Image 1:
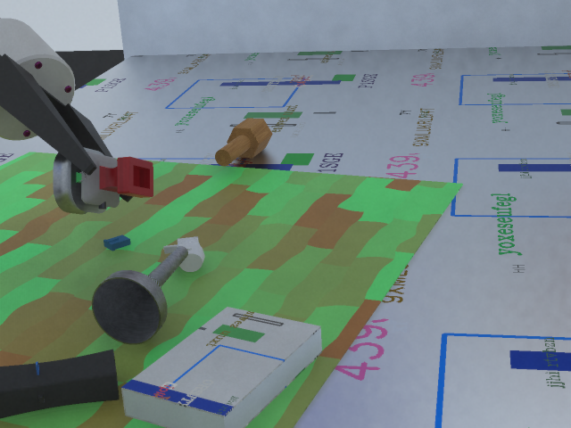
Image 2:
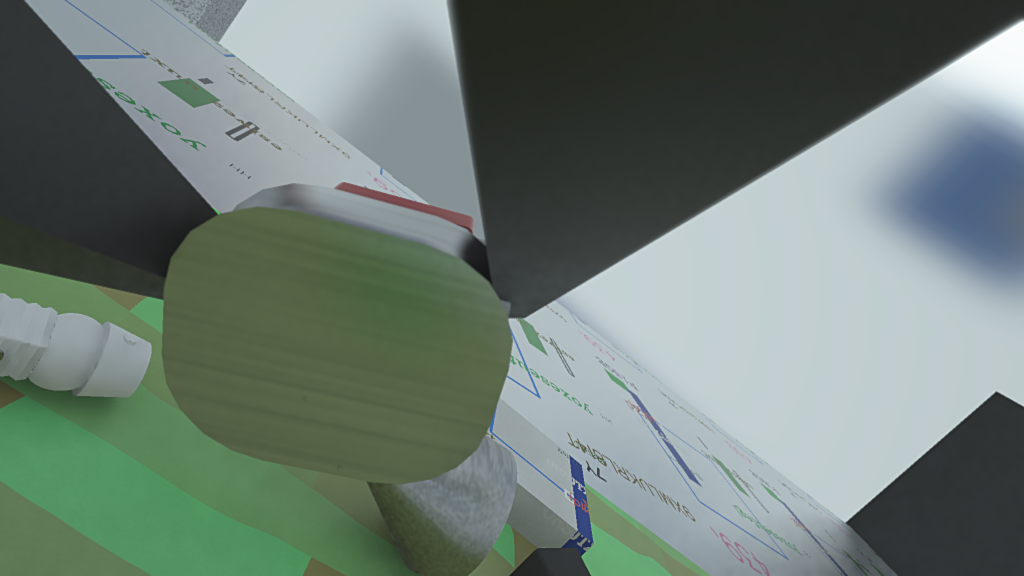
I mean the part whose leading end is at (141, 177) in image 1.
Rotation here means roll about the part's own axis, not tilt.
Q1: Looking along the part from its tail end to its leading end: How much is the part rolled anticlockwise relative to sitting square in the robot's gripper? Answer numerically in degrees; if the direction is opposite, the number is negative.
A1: -16
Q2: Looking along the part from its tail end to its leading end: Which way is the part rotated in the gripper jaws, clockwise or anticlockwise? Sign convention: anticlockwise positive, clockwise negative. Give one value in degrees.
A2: -16
